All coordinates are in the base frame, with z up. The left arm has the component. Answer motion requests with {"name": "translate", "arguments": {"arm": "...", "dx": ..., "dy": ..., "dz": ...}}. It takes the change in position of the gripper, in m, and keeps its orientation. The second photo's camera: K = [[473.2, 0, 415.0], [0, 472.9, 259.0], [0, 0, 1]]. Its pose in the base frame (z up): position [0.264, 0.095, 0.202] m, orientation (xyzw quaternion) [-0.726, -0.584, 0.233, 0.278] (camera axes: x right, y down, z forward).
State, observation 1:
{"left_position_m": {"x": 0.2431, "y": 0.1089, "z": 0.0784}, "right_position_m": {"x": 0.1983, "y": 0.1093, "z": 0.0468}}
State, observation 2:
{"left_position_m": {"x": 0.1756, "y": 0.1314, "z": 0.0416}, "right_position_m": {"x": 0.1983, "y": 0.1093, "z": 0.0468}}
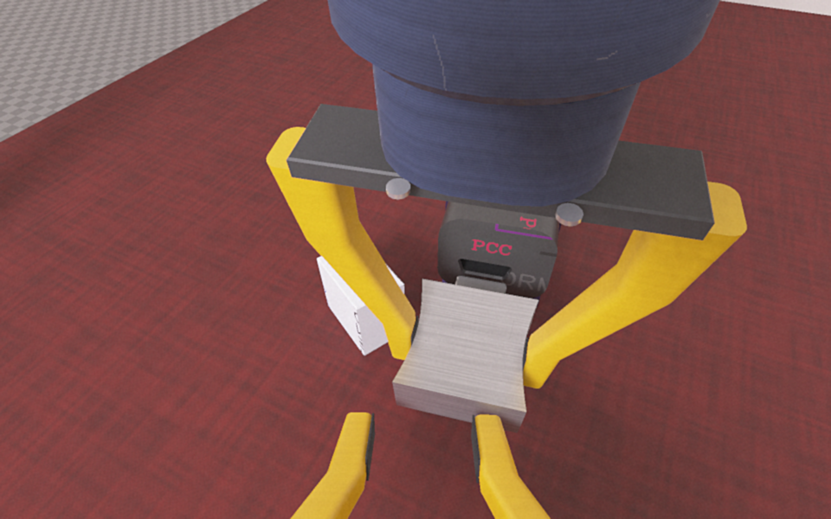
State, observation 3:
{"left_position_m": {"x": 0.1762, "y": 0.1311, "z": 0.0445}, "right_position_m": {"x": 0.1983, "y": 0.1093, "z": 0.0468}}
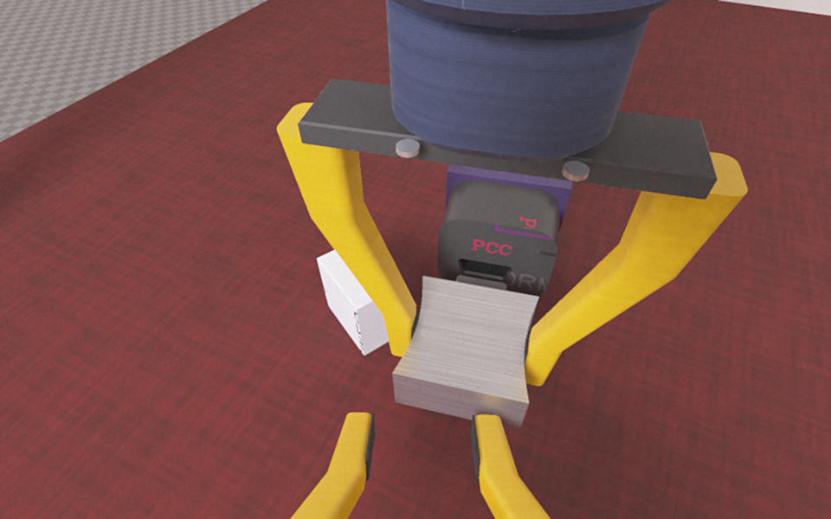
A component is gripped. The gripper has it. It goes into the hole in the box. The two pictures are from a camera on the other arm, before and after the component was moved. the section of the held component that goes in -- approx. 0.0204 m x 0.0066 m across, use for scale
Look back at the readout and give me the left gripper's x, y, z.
{"x": 0.1762, "y": 0.1311, "z": 0.0445}
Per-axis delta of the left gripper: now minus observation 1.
{"x": -0.0669, "y": 0.0222, "z": -0.0339}
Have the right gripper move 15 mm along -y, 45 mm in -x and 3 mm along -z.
{"name": "translate", "arguments": {"arm": "right", "dx": -0.0450, "dy": -0.0150, "dz": -0.0030}}
